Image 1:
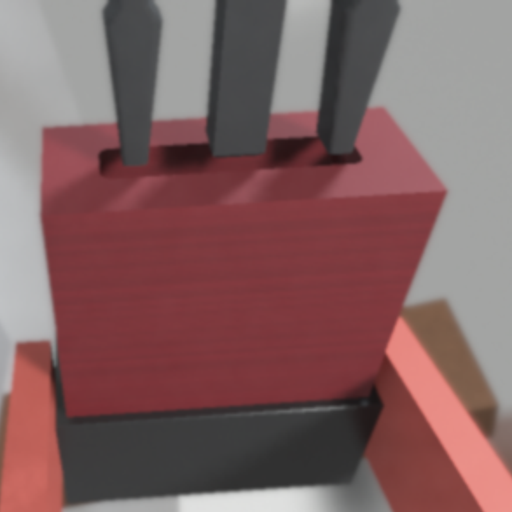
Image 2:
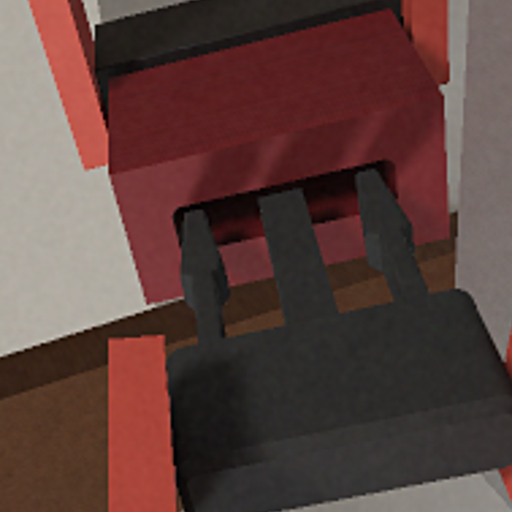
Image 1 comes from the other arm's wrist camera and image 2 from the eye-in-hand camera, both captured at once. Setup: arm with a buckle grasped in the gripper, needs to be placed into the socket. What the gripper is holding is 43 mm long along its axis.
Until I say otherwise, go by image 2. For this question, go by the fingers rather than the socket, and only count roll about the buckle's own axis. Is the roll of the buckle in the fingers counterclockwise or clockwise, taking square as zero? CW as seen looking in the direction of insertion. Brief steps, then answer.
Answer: Across its tip, its midline runs from (187, 232) to (378, 188)
Square in the fingers, that would run from (185, 218) to (379, 202)
So it's rolled about 9° counterclockwise
Answer: counterclockwise
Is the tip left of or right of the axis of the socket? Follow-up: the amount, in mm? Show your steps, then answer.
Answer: Tip at (282, 210), socket at (284, 207)
Gap along the axis ≈ 1.0 mm
Pushed straight in, it lands at (281, 205)
Its miss has a component of 3.3 px left
Scale that way ≈ 9.03 px/mm
Offset = 3.3 / 9.03 = 0.4 mm
Answer: 0.4 mm left
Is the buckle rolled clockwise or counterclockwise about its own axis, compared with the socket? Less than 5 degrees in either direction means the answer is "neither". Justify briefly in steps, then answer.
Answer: Across its tip, its midline runs from (187, 232) to (378, 188)
Matched to the socket, that would run from (187, 232) to (378, 188)
So it's rolled about 0°
Answer: neither
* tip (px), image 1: (233, 147)
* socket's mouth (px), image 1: (228, 156)
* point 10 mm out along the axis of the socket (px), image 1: (239, 43)
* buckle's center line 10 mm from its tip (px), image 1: (246, 31)
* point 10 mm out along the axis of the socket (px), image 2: (297, 253)
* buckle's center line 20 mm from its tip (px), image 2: (308, 311)
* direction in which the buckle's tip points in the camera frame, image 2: [-0.05, -0.68, 0.73]
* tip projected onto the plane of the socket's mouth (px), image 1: (232, 157)
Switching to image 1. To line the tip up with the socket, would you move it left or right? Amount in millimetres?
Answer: 0.4 mm left
